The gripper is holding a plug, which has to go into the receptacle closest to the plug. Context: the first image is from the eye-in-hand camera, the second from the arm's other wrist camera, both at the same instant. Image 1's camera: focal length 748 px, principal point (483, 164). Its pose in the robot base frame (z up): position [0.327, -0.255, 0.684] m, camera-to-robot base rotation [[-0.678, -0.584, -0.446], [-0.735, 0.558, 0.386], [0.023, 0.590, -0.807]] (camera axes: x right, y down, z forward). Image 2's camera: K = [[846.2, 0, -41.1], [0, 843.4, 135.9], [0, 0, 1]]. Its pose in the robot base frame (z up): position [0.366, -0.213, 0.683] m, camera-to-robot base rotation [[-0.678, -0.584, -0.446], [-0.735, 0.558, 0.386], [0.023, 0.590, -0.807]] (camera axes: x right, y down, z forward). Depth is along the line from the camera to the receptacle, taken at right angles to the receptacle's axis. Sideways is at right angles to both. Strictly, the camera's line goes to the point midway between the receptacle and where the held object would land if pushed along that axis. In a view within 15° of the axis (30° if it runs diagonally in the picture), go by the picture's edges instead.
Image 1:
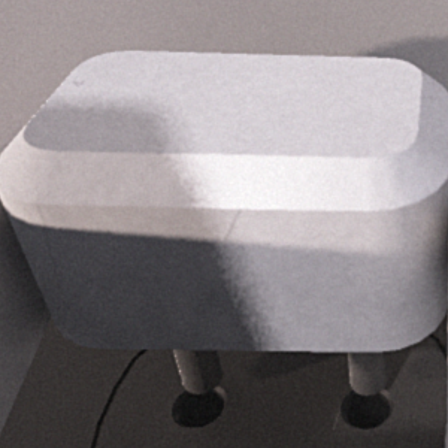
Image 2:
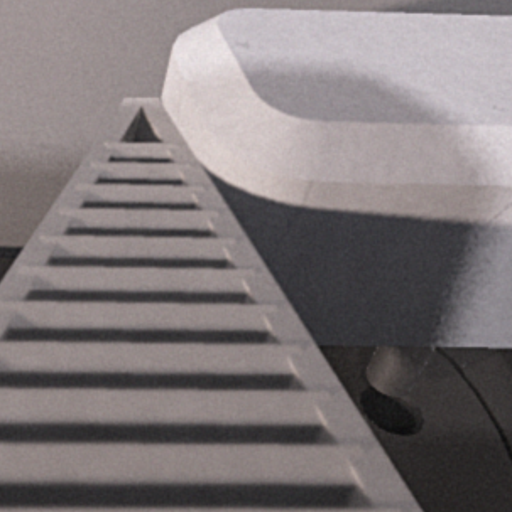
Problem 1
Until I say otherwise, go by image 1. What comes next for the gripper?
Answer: Shift the plug 0.8 mm left and 2.2 mm closer to the camera. Then guide it straight in.
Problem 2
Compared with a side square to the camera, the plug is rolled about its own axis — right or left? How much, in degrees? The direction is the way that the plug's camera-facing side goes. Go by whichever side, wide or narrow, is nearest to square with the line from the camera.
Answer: left, 18 deg
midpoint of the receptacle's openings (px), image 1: (283, 406)
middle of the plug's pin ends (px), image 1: (287, 381)
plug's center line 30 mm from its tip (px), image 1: (251, 175)
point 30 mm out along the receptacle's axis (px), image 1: (246, 203)
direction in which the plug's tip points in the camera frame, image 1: [-0.04, 0.81, 0.59]
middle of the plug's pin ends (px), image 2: (296, 381)
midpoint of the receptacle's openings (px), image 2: (300, 409)
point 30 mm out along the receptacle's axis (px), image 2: (404, 180)
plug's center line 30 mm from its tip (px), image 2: (398, 149)
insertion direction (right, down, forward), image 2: [-0.04, 0.81, 0.59]
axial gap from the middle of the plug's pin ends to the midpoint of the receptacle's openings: 1.4 mm
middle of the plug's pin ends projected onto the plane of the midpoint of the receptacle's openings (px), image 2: (292, 389)
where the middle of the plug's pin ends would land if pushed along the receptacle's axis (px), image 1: (288, 389)
